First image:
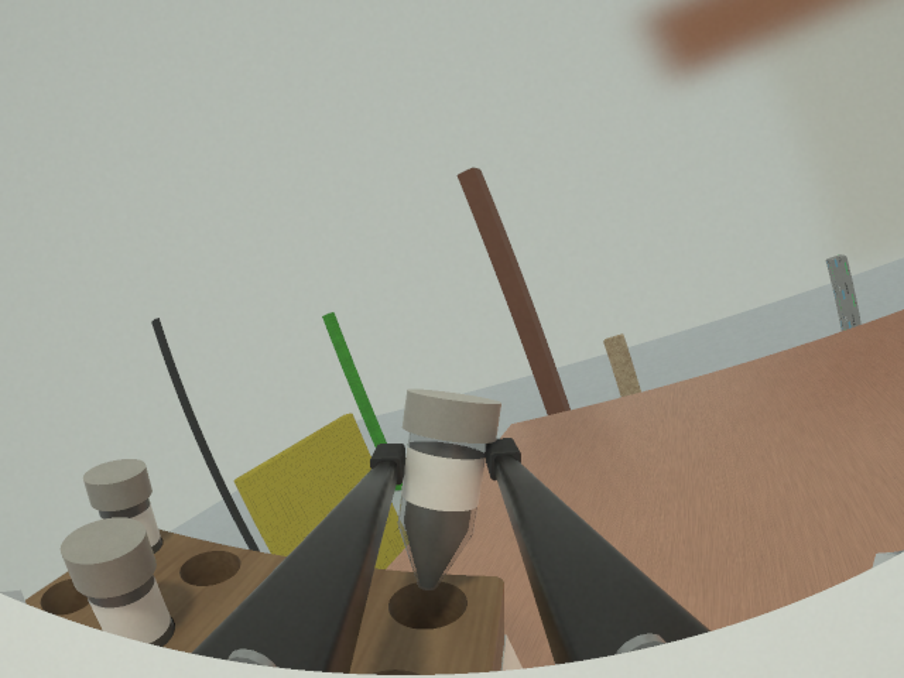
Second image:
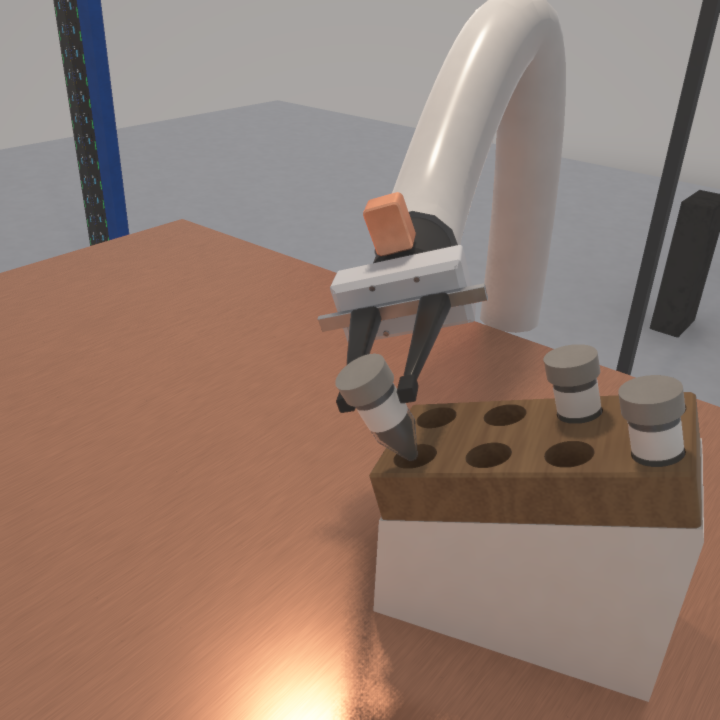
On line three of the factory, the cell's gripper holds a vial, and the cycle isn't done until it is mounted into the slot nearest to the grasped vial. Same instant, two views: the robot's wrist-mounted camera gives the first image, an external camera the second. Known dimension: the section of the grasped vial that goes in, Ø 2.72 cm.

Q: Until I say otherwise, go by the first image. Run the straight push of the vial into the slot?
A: No. Tilt the vial's tail end 12 degrees to the left and 9 degrees toward the viewer, pivoting on its leading end. Move the vial 0.5 mm to the left and 6.5 mm toward the viewer. Then guide it straight in.
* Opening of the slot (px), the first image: [427, 603]
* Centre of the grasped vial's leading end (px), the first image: [427, 586]
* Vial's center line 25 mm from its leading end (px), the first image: [435, 526]
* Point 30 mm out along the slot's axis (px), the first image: [420, 536]
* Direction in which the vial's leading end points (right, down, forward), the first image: [-0.14, 0.99, -0.04]
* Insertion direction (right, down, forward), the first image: [0.06, 0.99, 0.14]
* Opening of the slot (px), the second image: [415, 456]
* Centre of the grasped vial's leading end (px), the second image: [412, 457]
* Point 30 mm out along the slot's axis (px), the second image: [404, 415]
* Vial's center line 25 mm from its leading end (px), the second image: [395, 429]
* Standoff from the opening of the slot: 3.3 mm
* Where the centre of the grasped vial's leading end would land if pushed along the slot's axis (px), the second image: [413, 461]
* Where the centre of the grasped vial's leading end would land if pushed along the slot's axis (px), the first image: [427, 592]

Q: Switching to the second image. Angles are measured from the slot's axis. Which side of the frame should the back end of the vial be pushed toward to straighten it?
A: Right
